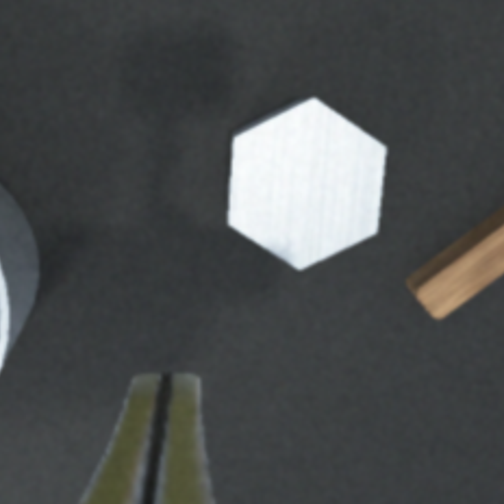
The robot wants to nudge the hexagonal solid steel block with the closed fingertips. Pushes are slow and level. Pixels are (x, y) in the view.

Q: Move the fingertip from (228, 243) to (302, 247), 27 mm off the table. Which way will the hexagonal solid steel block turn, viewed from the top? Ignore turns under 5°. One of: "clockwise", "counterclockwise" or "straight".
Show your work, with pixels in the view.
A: In the view, it goes mostly right.
The center of mass is at (300, 179).
The push's line passes below the center of mass.
Pushing right, below the center of mass, turns it counterclockwise.
Answer: counterclockwise
